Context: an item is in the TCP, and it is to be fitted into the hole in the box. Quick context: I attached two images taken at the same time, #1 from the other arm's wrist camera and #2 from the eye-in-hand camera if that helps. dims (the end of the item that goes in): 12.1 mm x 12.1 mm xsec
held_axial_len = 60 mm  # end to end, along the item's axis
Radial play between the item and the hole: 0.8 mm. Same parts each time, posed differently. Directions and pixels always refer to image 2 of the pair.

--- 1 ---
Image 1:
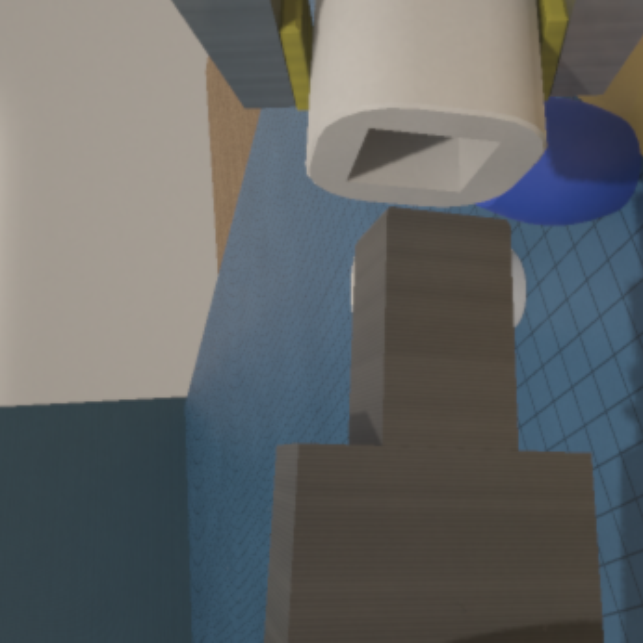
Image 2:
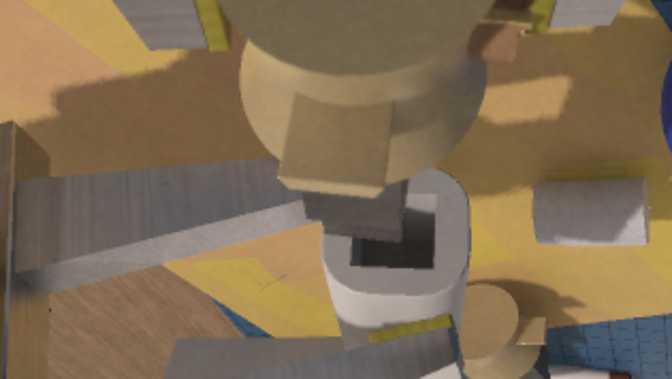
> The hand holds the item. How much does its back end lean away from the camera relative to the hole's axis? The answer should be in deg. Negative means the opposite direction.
0

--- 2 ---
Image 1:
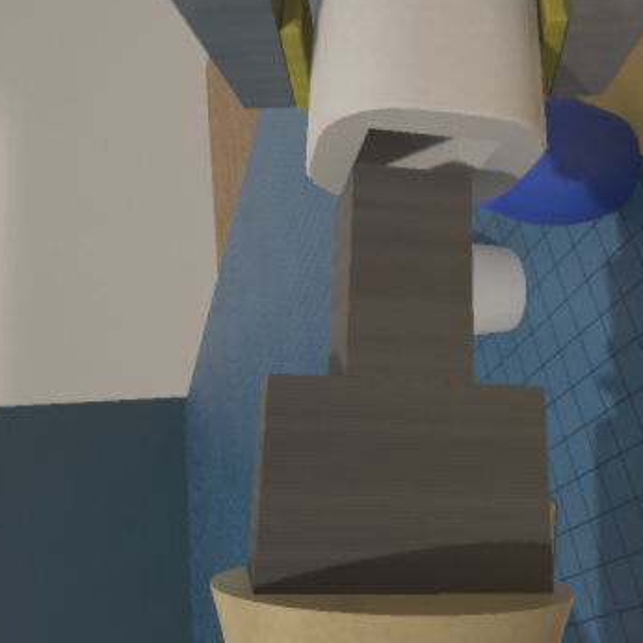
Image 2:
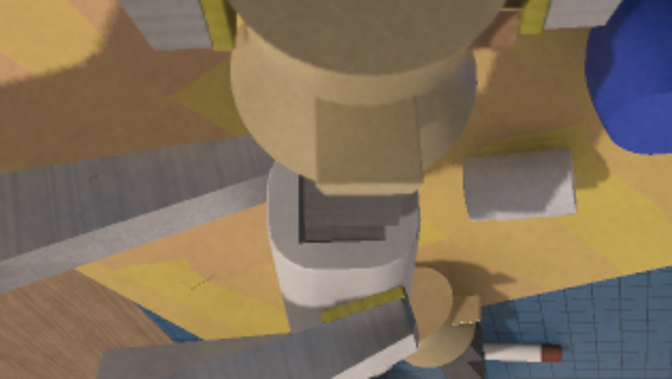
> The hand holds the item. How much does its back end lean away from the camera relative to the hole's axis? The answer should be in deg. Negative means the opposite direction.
0

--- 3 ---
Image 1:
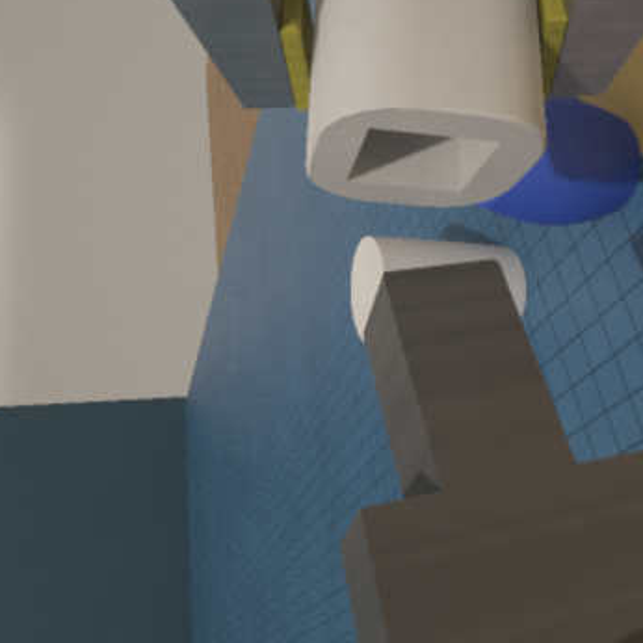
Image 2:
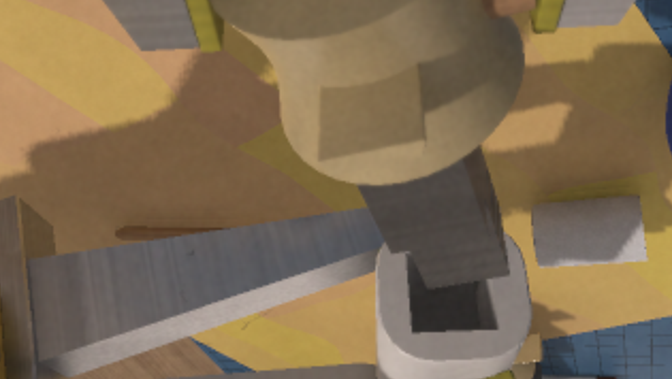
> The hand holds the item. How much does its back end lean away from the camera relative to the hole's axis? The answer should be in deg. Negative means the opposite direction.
7

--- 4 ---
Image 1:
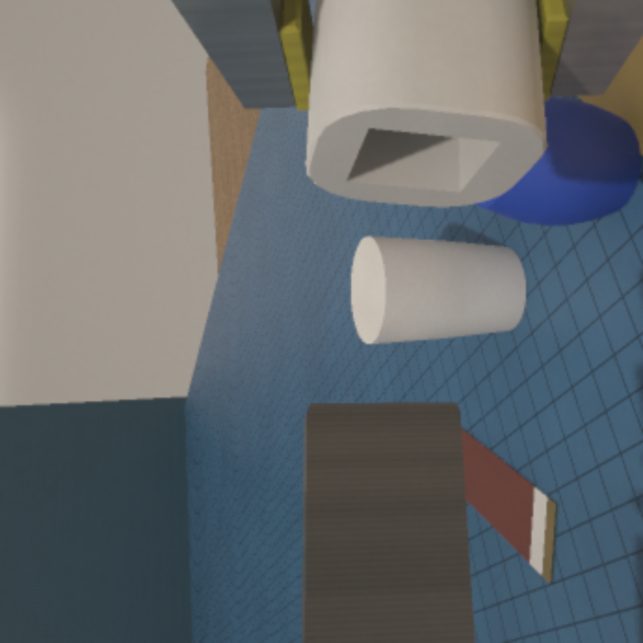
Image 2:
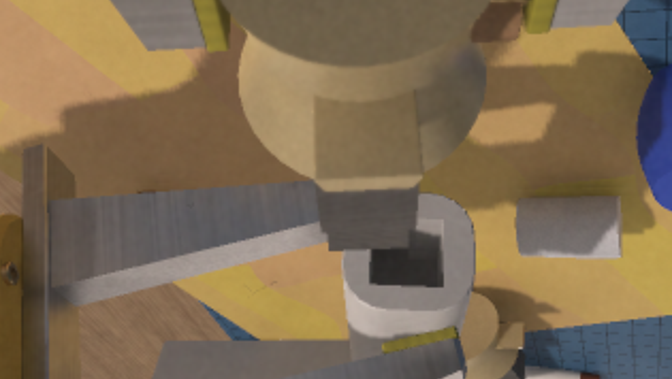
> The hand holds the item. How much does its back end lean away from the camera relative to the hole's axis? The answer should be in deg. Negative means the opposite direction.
2

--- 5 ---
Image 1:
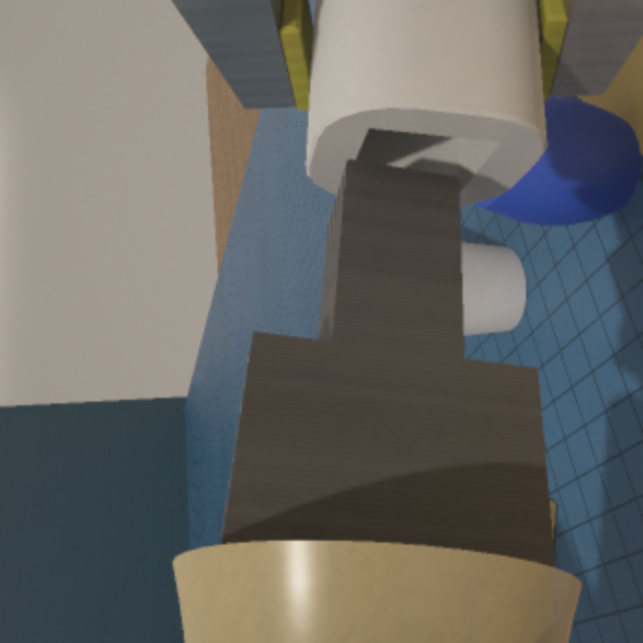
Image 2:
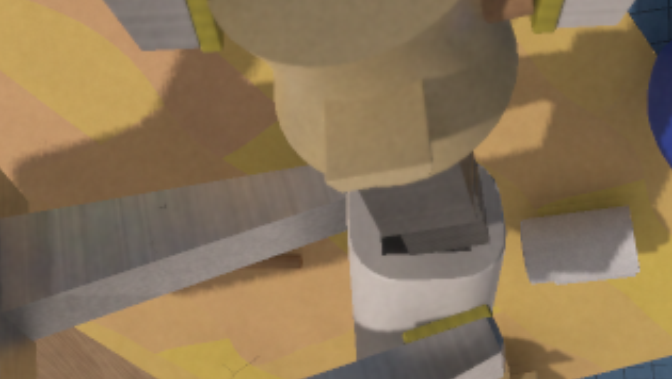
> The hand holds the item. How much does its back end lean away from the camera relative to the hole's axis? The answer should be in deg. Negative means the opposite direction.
-6

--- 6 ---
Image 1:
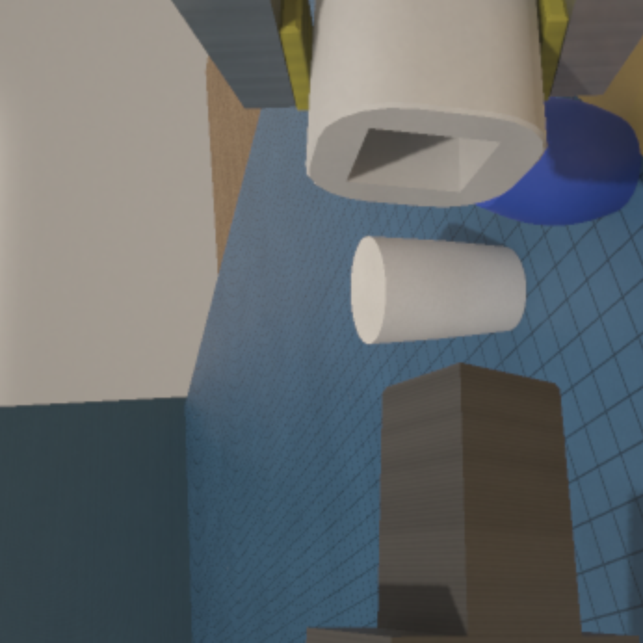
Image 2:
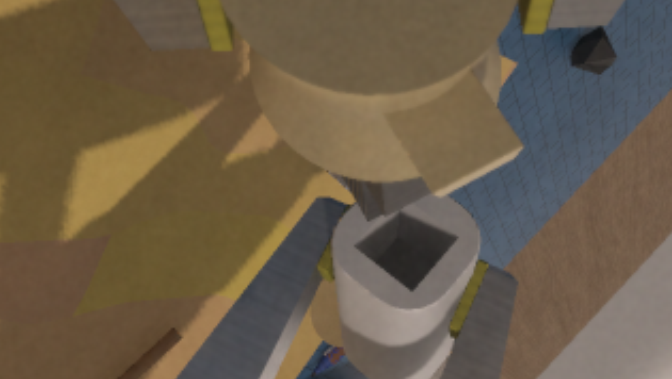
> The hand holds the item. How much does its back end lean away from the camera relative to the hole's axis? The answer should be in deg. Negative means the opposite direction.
-6
